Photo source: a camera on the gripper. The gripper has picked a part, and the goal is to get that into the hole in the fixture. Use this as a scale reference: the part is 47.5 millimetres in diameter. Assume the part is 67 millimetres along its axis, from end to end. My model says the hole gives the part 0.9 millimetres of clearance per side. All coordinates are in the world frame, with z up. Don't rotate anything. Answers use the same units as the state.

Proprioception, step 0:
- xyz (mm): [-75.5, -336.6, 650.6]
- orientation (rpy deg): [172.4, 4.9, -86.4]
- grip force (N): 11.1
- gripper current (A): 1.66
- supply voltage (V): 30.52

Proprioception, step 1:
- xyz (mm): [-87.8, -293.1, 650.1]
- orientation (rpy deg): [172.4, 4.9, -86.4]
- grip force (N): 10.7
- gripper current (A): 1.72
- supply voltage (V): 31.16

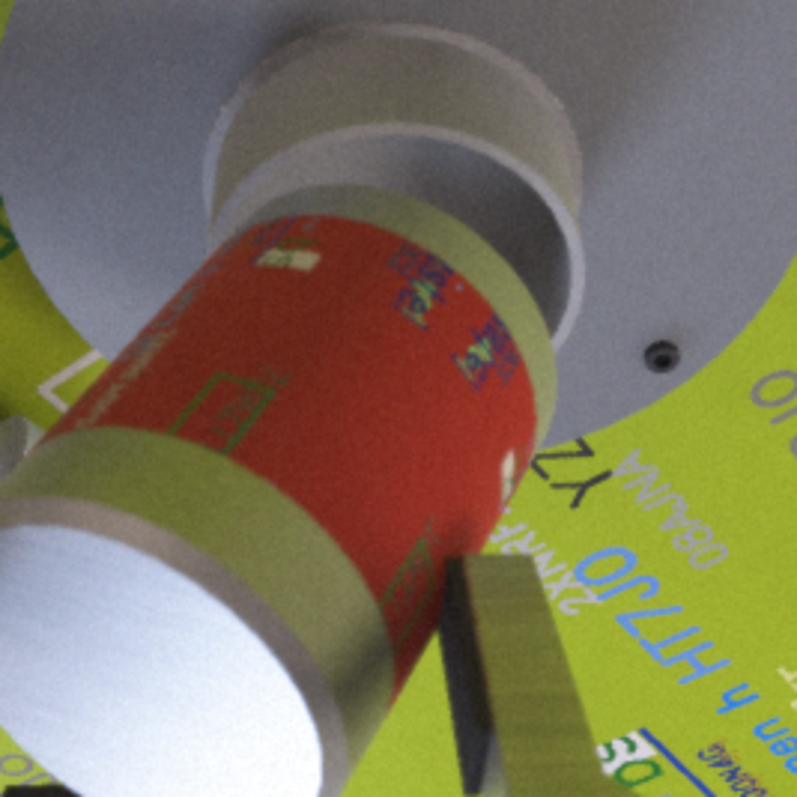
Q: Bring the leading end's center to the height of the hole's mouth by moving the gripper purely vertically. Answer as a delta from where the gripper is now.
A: [0.0, 0.0, -17.7]
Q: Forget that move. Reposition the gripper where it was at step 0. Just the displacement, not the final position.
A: [12.3, -43.5, 0.5]
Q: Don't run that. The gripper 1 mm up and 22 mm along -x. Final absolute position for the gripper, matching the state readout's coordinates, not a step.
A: [-109.8, -293.1, 651.1]
